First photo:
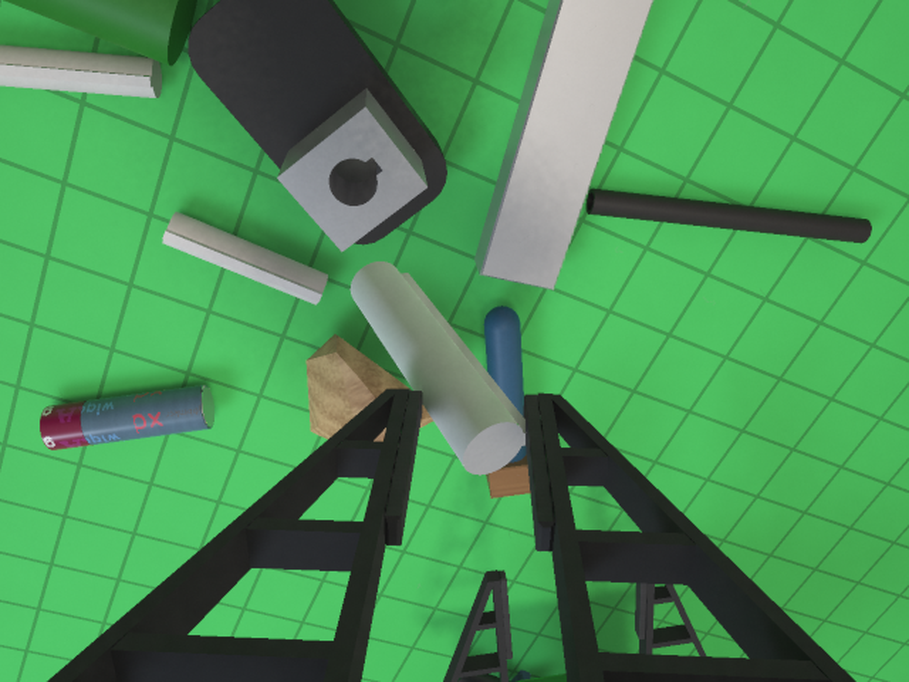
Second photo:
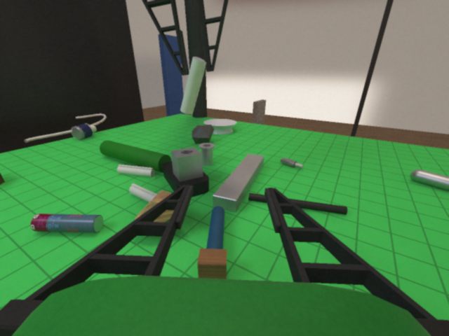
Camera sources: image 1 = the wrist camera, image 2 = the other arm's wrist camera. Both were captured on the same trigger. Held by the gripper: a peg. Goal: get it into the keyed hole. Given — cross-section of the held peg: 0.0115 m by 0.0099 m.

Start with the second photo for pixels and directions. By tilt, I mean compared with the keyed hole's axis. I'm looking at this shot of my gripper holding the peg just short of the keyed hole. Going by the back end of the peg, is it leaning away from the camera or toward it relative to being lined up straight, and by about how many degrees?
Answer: Toward the camera, 16.3°
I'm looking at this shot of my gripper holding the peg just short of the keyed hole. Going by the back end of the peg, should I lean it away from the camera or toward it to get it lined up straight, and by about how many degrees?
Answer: Away from the camera, 16.3°
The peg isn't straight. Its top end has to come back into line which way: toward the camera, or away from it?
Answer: away
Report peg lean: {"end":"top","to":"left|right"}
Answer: {"end":"top","to":"right"}
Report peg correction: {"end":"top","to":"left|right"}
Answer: {"end":"top","to":"left"}
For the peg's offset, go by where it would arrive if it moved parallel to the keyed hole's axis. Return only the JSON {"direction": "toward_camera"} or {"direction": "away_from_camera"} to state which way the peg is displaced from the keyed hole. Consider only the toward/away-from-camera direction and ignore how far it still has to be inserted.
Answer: {"direction": "toward_camera"}
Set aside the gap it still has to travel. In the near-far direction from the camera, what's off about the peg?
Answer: It's too near the camera.
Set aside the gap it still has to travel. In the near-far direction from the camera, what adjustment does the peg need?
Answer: Move it farther from the camera.
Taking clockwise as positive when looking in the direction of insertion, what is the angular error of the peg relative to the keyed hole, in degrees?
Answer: 37.2°
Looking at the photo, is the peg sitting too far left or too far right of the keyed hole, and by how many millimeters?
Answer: Too far right, 2 mm
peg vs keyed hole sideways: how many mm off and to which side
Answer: 2 mm, right
